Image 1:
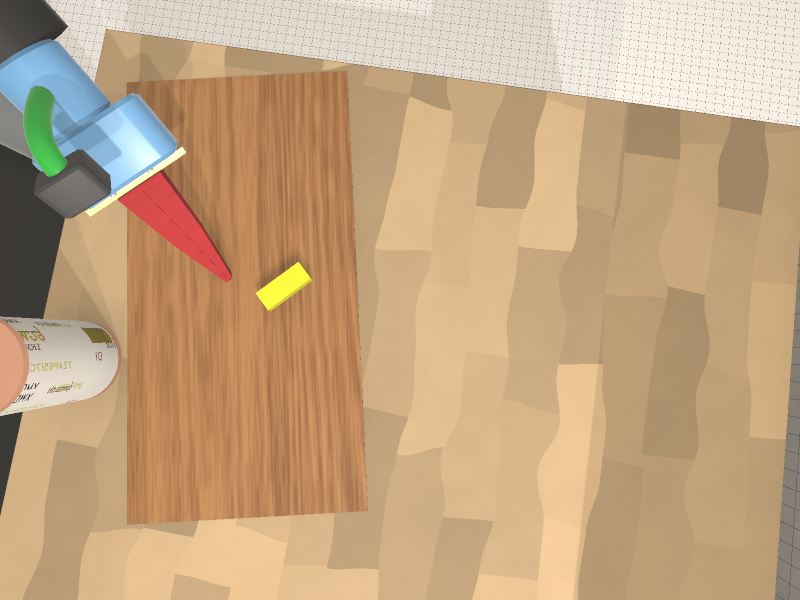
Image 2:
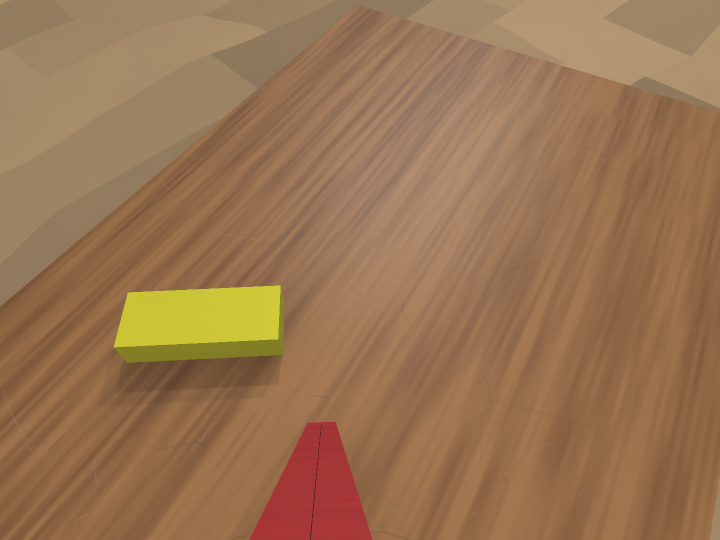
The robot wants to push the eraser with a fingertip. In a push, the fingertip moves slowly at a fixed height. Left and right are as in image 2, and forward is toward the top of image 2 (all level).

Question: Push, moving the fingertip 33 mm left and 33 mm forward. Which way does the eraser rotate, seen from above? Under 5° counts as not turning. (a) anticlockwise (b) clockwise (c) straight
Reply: a
